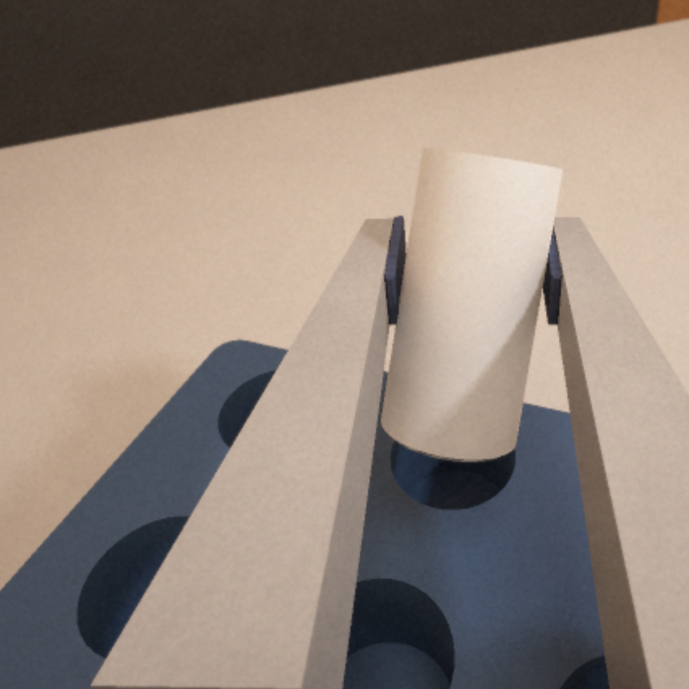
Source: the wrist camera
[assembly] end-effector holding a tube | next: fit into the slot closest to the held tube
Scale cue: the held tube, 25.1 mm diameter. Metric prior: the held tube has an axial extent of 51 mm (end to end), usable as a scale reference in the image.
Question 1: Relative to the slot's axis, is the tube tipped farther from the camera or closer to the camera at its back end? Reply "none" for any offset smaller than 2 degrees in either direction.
farther
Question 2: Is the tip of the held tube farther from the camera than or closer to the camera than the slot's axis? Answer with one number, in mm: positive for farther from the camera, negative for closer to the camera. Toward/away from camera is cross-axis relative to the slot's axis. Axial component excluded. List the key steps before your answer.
Tip at [447, 434], slot at [452, 454]
Gap along the axis ≈ 21.5 mm
Pushed straight in, it lands at [450, 506]
Its miss has a component of 52.1 px closer to the camera
Scale that way ≈ 4.08 px/mm
Offset = 52.1 / 4.08 = 12.8 mm
Final answer: -12.8
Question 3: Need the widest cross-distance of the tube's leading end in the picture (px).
123 px
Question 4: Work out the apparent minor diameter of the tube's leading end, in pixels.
46 px
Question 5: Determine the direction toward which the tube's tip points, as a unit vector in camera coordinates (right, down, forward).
[-0.15, 0.98, 0.08]
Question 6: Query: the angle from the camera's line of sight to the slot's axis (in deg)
39 degrees
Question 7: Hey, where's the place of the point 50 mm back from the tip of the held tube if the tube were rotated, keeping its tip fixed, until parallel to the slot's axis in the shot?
[439, 199]
